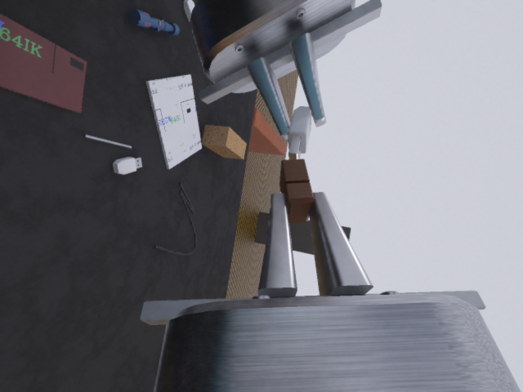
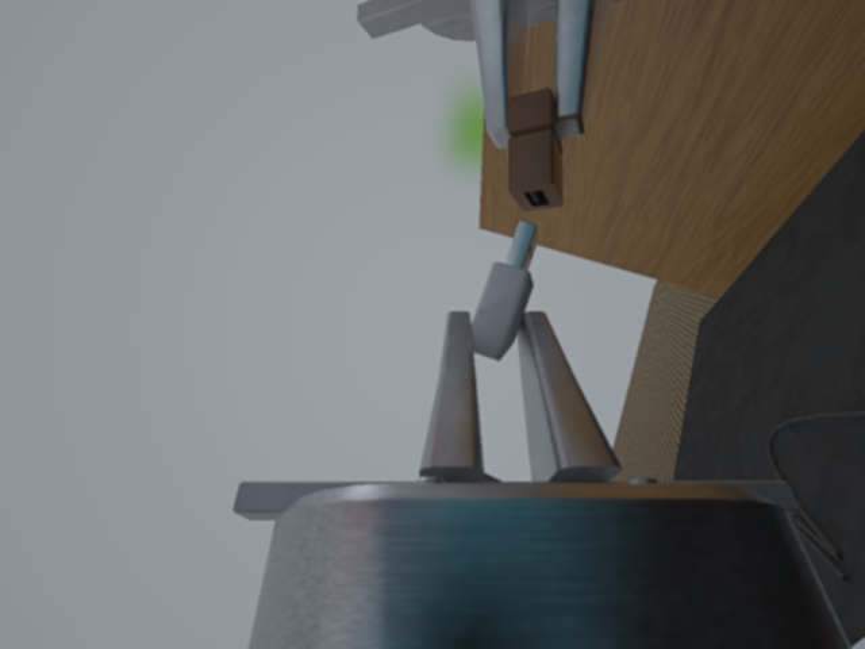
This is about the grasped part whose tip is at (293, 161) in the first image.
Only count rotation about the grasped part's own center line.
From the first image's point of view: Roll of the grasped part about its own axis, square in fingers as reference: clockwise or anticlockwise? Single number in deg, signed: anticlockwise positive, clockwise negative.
-18
